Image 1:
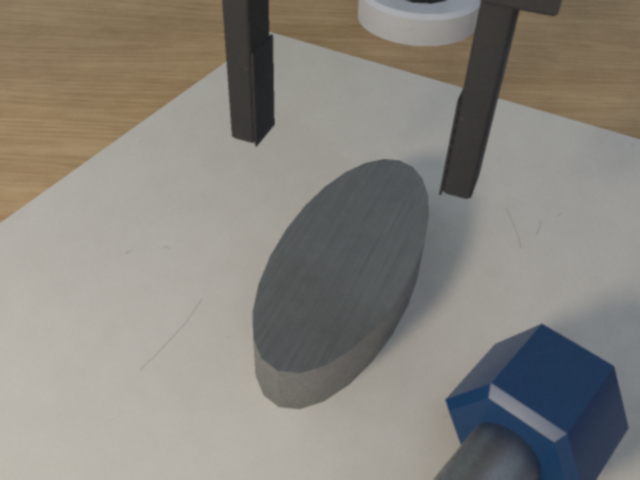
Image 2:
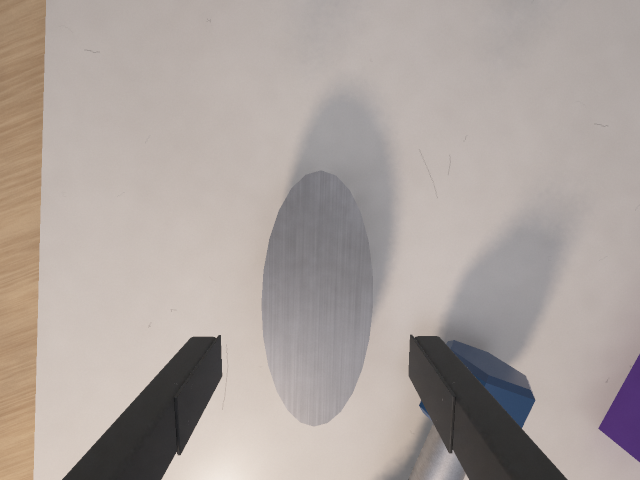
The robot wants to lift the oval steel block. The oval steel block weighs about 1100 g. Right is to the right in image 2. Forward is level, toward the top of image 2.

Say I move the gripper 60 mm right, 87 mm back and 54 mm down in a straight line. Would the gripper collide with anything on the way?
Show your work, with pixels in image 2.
Path of the gripper's tip: (315, 355) to (419, 454)
Height above the table: 72 mm to 18 mm
After 61 mm, a finger hits the dumbbell at (463, 430).
Answer: Yes
